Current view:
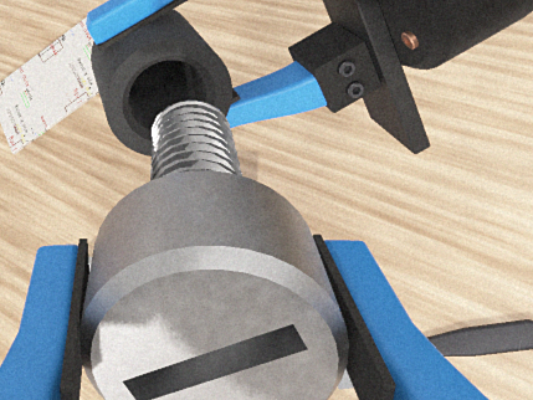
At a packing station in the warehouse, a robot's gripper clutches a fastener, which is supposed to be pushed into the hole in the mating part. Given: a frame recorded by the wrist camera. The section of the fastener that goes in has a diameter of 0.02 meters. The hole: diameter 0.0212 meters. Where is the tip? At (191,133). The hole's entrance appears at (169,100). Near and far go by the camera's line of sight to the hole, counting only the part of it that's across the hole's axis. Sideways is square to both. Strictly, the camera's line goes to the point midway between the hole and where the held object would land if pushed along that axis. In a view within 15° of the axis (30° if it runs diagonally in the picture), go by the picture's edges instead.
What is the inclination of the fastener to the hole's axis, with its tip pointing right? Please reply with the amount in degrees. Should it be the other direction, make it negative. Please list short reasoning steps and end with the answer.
Tip at (191,133)
50 mm back along its center line: (206,296)
If it were straight, that would be at (281,293)
The difference has a component of 67.1 px left
At about 6.23 px/mm, that's 67.1 / 6.23 = 10.8 mm
Its tail end leans asin(10.8 / 50) = 12° that way, so its tip points right
Answer: 12

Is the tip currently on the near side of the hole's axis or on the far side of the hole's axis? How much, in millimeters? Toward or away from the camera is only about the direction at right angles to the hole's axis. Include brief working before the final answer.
Tip at (191,133), hole at (169,100)
Gap along the axis ≈ 10.0 mm
Pushed straight in, it lands at (180,114)
Its miss has a component of 17.5 px to the far side
Scale that way ≈ 3.28 px/mm
Offset = 17.5 / 3.28 = 5.3 mm
Answer: far side, 5.3 mm

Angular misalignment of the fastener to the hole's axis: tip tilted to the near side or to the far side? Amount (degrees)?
far side, 7 deg
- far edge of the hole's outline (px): (186,130)
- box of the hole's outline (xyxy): [130, 63, 208, 136]
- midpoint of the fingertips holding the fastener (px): (199,257)
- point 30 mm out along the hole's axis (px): (206,165)
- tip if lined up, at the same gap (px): (180,119)
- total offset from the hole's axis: 5.4 mm
